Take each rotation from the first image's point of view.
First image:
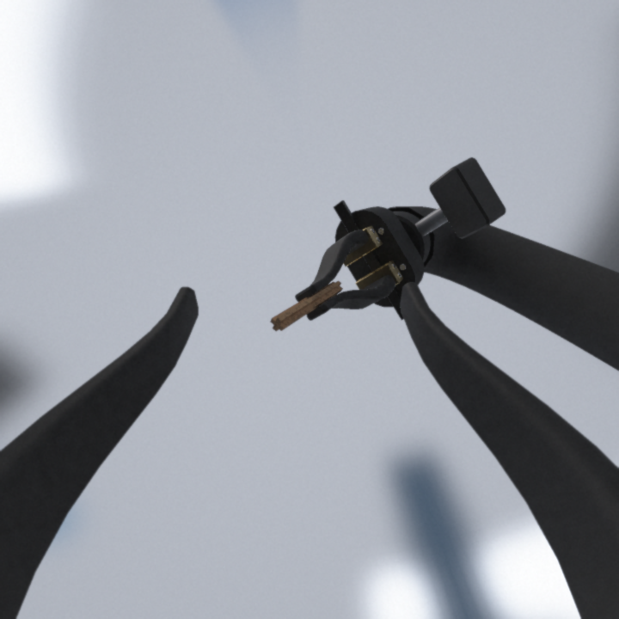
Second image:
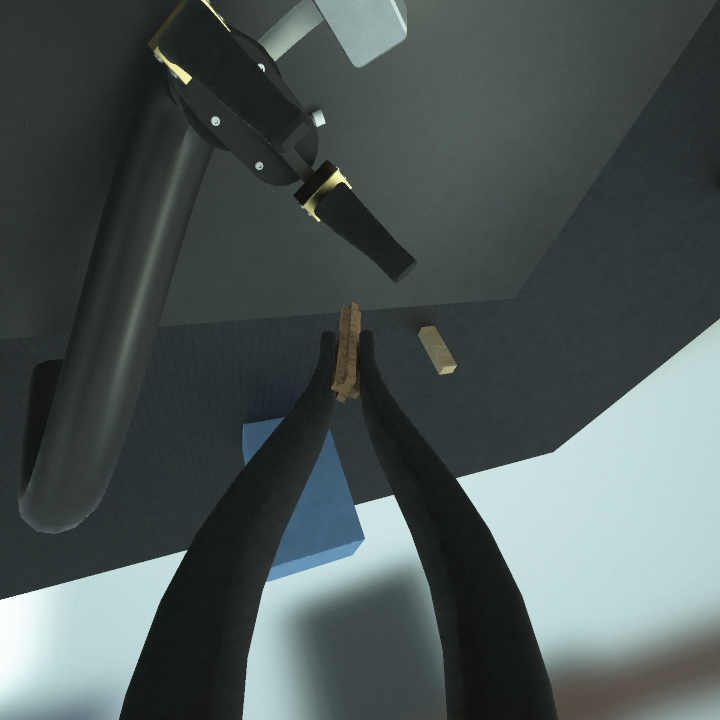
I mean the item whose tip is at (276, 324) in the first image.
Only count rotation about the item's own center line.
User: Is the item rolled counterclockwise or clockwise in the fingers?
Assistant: counterclockwise

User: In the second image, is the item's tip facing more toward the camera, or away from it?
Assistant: away
